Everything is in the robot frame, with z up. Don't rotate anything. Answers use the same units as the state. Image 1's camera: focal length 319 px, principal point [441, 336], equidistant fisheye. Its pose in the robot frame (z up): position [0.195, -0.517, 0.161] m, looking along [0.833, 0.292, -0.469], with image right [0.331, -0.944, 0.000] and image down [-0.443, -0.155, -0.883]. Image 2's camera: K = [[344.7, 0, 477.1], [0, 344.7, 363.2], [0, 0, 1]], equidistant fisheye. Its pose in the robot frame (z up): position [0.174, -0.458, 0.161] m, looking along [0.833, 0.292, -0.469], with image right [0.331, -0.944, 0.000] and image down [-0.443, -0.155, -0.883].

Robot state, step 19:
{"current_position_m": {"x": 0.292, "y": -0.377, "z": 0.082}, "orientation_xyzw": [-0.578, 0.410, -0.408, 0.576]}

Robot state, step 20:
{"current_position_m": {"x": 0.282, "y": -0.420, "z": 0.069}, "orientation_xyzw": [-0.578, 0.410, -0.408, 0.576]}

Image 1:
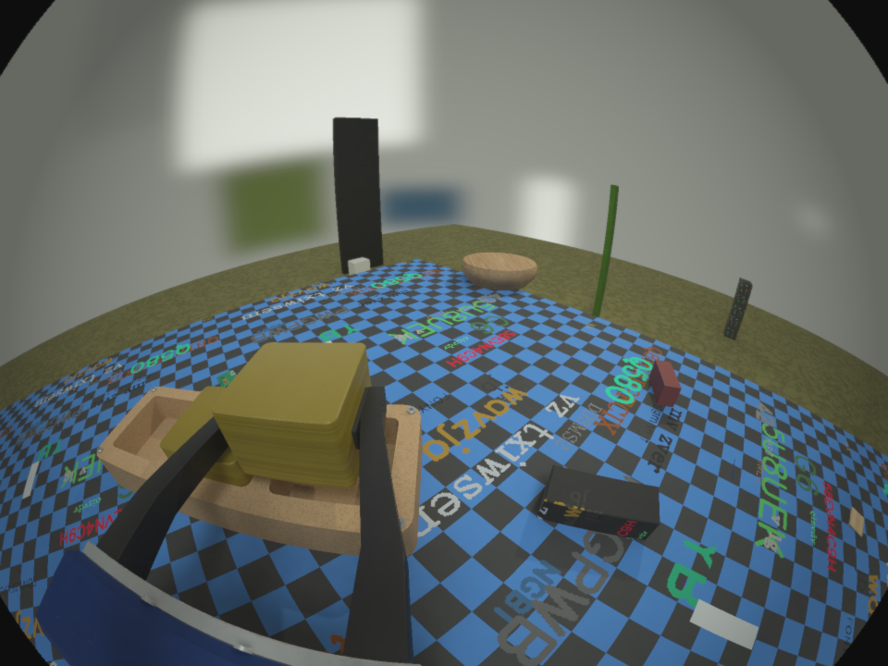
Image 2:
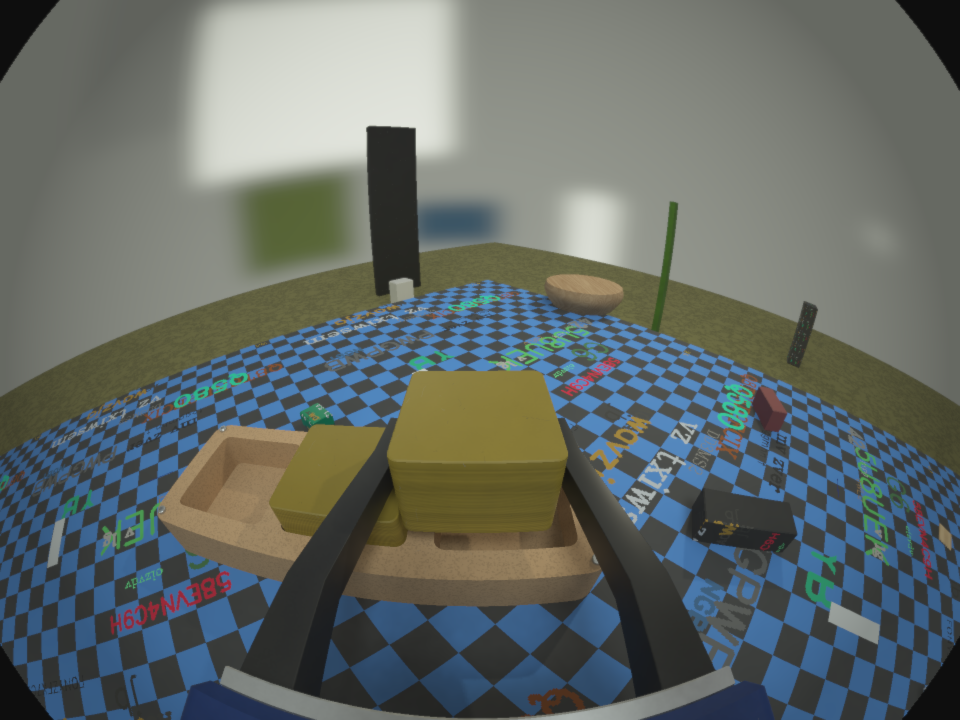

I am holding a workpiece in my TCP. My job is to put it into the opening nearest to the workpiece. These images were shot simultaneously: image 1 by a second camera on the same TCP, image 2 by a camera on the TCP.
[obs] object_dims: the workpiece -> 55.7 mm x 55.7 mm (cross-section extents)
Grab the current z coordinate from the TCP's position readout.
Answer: 0.069 m
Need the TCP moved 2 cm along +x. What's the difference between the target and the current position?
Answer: {"x": 0.020, "y": 0.000, "z": 0.000}
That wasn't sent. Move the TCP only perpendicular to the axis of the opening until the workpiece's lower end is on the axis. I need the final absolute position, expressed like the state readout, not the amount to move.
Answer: {"x": 0.285, "y": -0.431, "z": 0.069}
